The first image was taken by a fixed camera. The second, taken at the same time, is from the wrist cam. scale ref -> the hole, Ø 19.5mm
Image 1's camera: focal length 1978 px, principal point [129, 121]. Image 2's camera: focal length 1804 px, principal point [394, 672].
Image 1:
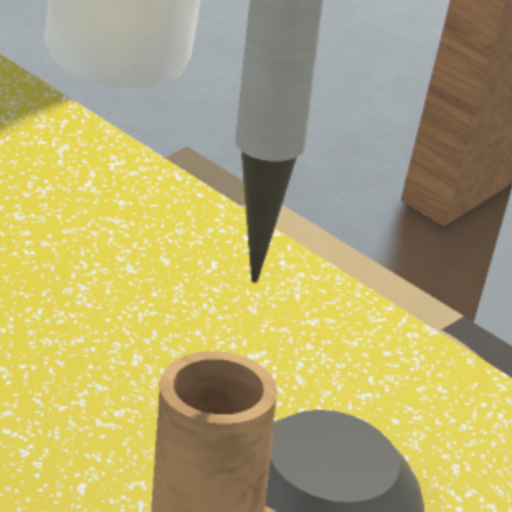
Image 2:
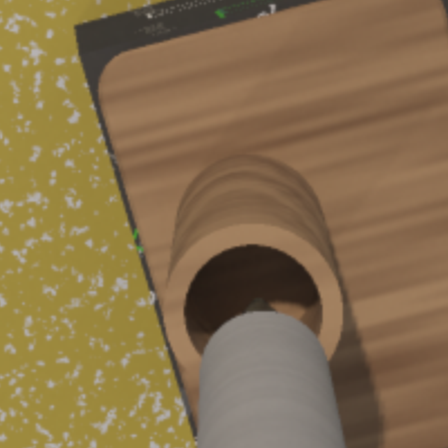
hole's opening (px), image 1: [218, 386]
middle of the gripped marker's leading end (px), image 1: [254, 281]
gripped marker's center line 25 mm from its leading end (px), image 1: [266, 179]
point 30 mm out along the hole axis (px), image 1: [228, 270]
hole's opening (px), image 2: [253, 314]
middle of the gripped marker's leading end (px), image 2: [258, 303]
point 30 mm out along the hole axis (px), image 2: [255, 373]
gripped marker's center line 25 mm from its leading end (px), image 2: [262, 354]
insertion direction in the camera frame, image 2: [-0.08, -0.43, 0.90]
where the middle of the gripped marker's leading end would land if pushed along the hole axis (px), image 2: [256, 260]
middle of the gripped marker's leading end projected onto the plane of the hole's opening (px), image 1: [245, 374]

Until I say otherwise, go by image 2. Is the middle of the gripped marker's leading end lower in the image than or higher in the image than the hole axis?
higher

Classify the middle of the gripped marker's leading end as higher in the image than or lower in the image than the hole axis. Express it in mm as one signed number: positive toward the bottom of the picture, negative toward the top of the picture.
-8

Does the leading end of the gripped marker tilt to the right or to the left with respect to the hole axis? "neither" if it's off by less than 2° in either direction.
neither

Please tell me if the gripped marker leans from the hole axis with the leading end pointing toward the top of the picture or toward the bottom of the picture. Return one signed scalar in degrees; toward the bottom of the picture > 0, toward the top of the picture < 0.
1
